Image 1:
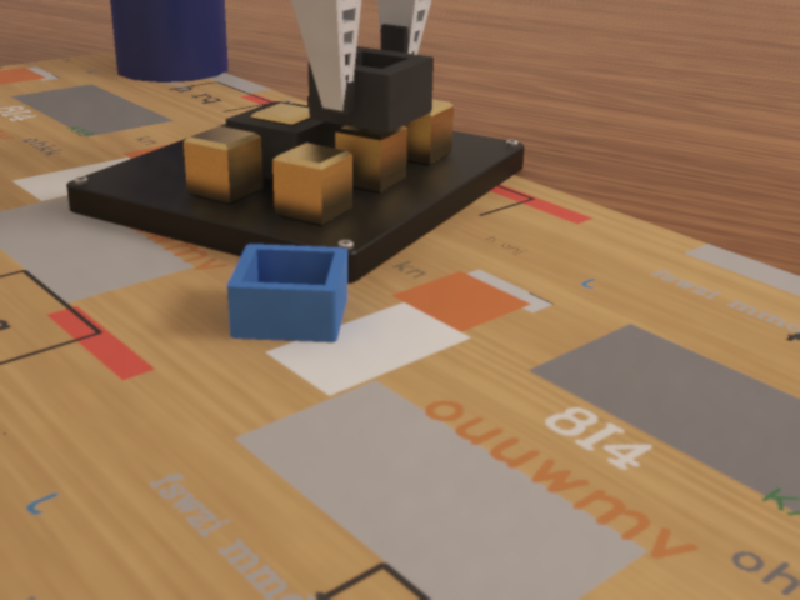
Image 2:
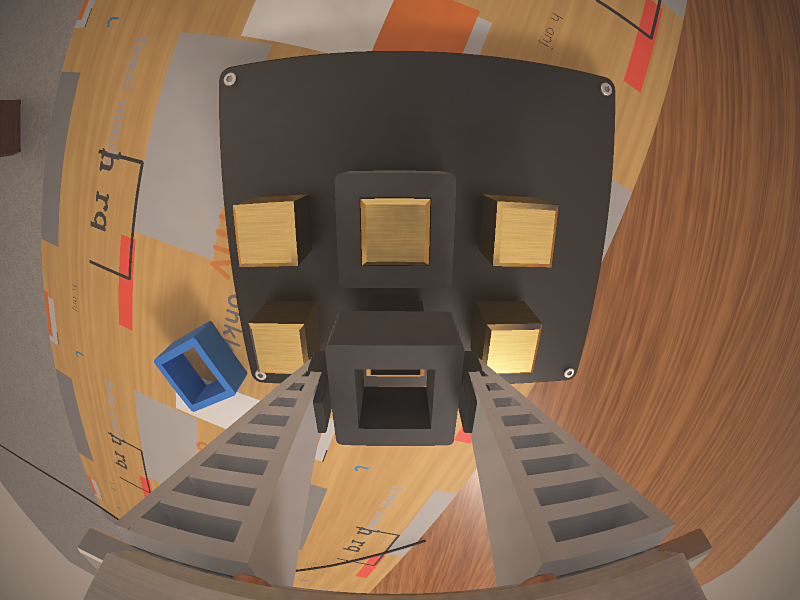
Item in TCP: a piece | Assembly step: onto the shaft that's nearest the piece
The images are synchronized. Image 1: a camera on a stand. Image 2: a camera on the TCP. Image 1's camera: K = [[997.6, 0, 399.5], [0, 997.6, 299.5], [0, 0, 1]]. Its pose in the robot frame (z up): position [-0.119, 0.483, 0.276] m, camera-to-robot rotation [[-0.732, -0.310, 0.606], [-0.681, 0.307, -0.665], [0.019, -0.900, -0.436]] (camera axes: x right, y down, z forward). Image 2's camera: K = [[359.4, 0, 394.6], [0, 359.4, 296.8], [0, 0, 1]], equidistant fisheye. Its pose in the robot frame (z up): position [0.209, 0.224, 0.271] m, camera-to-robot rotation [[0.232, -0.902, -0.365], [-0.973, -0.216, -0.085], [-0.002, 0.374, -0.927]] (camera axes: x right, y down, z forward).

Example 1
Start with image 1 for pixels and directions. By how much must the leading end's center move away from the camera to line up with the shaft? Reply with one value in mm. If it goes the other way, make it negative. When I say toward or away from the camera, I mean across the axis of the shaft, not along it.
0.0
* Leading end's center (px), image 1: (371, 115)
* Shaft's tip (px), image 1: (371, 126)
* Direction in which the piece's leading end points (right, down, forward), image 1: [-0.02, 0.90, 0.44]
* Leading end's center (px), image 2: (395, 360)
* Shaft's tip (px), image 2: (395, 354)
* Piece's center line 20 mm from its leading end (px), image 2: (394, 398)
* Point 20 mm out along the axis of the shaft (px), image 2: (395, 389)
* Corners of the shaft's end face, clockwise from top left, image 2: (368, 331), (421, 331), (420, 375), (370, 375)
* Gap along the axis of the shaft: 4.5 mm
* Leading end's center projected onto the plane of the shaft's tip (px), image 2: (395, 353)
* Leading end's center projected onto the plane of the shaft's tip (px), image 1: (371, 126)
